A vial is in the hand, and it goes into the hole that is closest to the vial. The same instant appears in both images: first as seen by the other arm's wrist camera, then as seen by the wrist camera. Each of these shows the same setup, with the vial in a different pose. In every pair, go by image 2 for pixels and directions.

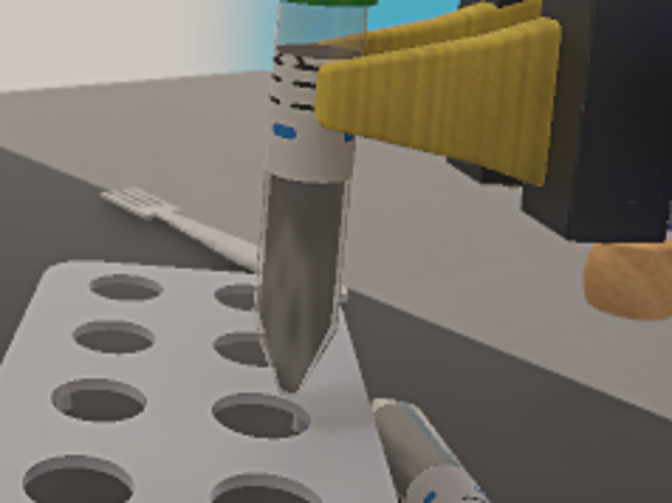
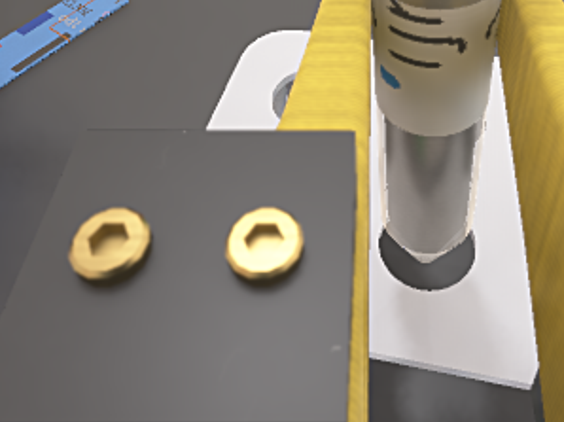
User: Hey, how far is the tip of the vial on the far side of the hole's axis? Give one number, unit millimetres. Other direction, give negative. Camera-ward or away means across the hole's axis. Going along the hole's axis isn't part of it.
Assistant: -5

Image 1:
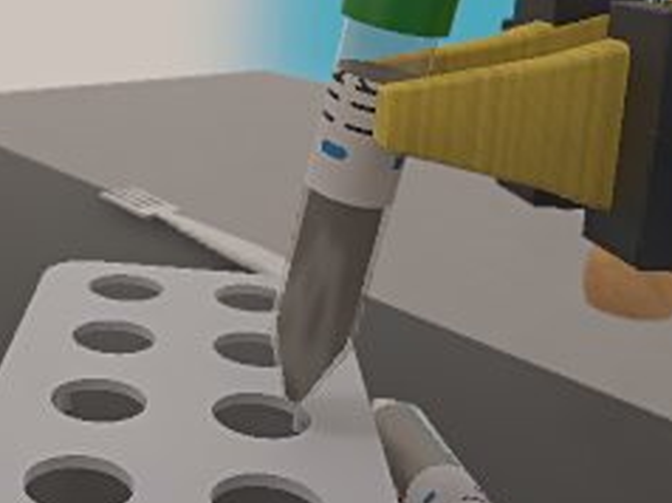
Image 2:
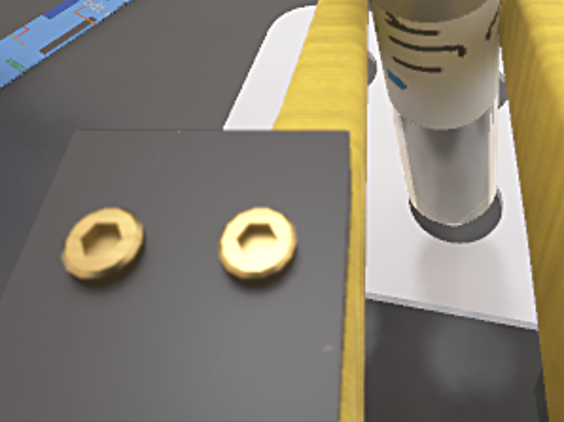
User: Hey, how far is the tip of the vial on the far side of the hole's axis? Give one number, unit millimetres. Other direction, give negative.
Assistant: -6

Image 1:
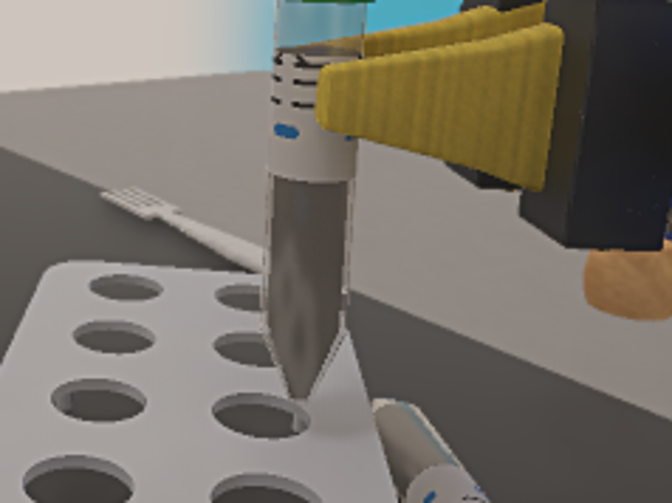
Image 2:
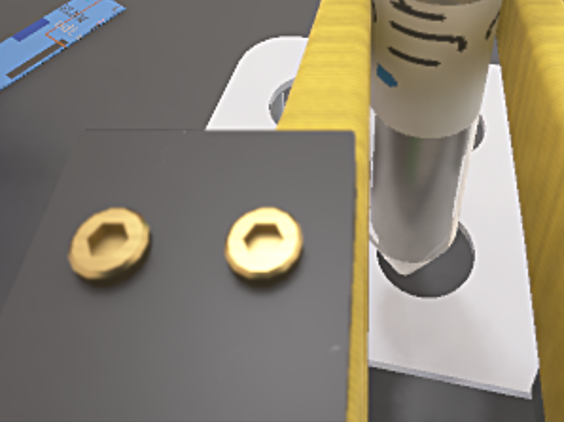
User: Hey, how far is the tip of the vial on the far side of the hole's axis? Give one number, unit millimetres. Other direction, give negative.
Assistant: -6

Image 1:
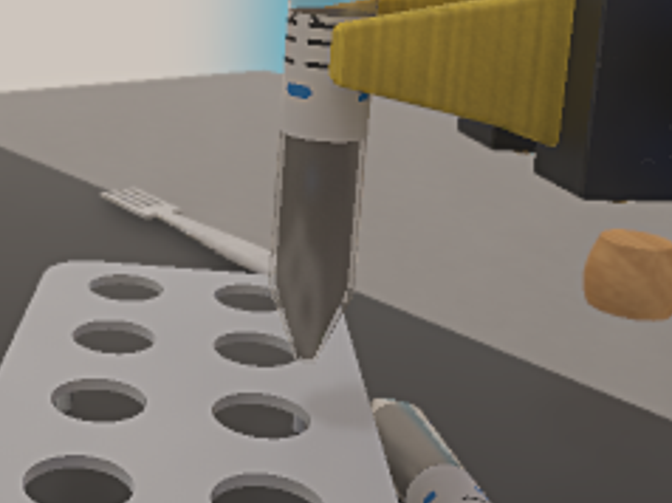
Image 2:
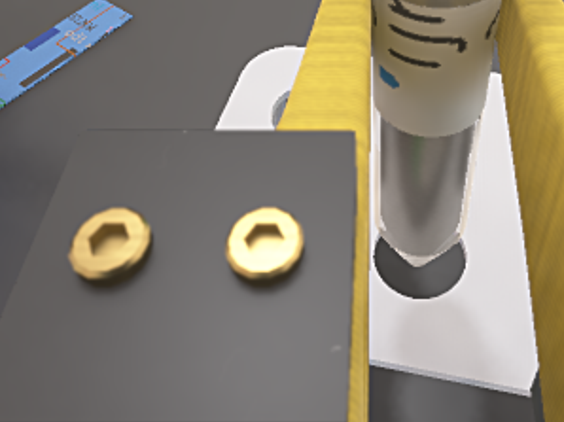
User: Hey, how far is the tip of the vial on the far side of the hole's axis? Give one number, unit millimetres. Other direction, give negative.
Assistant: -7

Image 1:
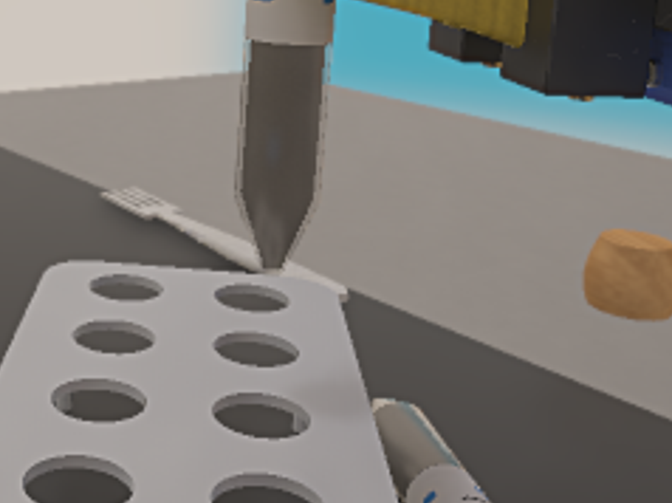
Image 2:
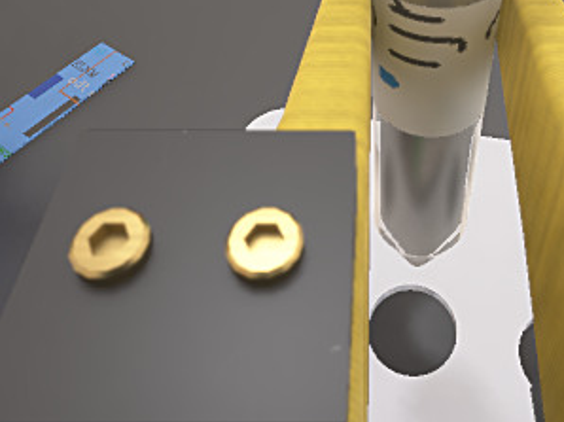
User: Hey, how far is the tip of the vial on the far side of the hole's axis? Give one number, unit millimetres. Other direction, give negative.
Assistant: 0

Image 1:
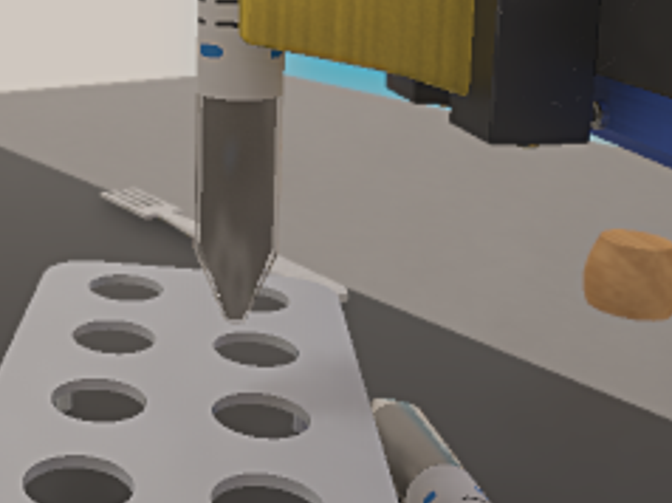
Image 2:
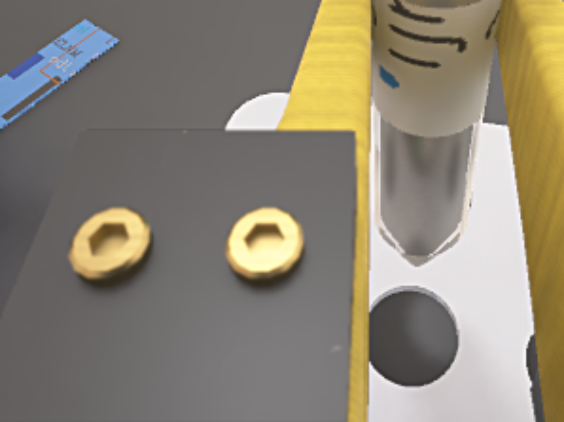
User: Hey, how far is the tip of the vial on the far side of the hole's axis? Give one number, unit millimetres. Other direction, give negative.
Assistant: 6
